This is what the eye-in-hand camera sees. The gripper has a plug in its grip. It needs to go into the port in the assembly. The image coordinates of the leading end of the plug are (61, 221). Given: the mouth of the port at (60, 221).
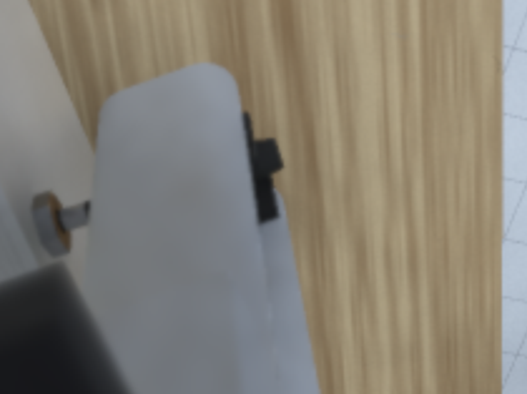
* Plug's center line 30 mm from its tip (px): (251, 161)
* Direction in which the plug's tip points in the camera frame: [-0.95, 0.30, 0.04]
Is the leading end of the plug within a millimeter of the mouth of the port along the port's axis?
Yes
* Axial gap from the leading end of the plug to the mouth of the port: 0.2 mm
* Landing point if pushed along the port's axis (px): (60, 221)
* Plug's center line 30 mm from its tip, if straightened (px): (251, 161)
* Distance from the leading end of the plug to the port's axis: 0.0 mm
